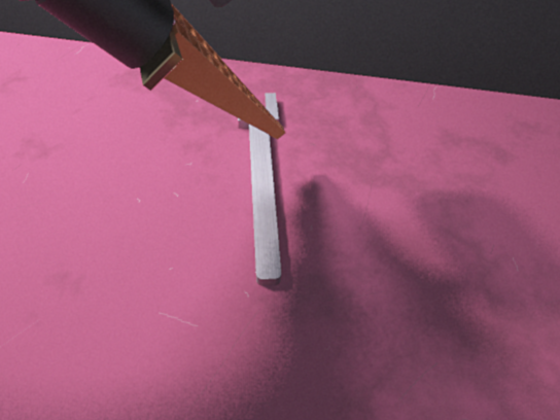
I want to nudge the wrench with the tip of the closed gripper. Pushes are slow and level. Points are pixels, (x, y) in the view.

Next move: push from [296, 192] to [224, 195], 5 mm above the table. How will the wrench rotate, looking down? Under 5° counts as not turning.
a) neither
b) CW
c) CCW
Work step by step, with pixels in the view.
In the view, it goes mostly left.
The center of mass is at [261, 164].
The push's line passes below the center of mass.
Pushing left, below the center of mass, turns it clockwise.
Answer: b
